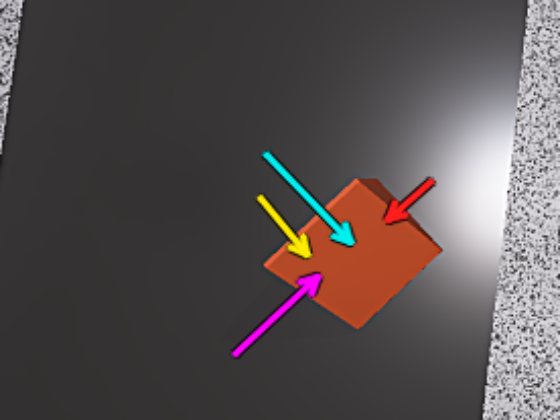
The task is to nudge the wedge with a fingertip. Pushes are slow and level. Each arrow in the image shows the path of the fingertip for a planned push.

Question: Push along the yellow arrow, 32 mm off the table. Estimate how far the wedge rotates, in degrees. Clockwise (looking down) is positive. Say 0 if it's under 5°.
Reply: -22
